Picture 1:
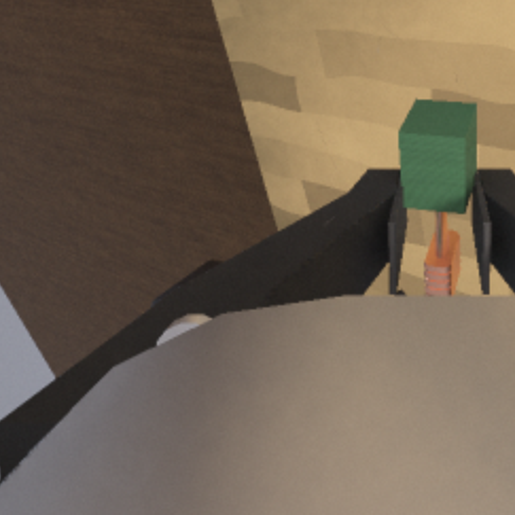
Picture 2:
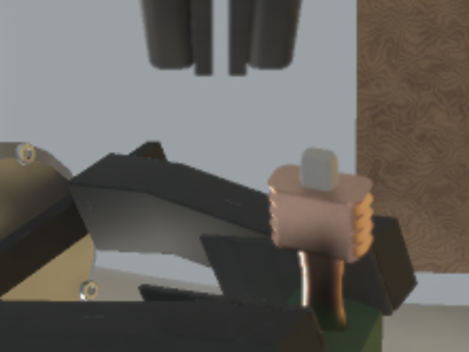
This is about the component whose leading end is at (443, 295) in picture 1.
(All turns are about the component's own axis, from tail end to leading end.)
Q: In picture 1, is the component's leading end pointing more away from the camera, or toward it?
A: away
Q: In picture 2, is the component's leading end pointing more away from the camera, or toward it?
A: toward
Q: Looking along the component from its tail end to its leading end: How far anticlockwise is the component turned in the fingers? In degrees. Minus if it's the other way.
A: -11.8
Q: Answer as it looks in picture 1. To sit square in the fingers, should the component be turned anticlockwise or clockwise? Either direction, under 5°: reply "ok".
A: anticlockwise
